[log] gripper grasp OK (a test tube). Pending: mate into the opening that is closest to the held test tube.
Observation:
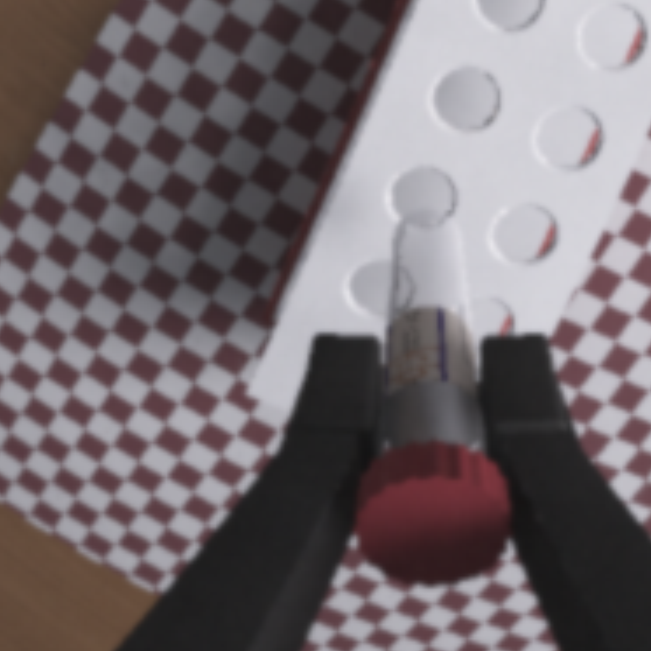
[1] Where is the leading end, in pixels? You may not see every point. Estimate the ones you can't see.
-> (426,237)
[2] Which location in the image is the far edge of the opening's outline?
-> (421,227)
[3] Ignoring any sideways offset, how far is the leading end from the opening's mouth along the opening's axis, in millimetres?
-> Can't tell exactly at this size: roughly 13 to 37 mm. A closer look would settle it.
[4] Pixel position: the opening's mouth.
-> (421,198)
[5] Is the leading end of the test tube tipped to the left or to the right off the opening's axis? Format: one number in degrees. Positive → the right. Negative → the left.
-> 0
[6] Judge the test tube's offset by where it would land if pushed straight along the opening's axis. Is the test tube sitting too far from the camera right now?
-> Yes
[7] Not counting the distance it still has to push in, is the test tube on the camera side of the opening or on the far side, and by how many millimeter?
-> On the far side, 2 mm.
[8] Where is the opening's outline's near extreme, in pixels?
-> (421,168)
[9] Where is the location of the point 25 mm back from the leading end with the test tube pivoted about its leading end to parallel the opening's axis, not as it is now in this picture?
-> (427,283)
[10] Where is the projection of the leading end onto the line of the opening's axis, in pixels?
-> (421,229)
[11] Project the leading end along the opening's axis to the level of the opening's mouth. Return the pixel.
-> (426,205)
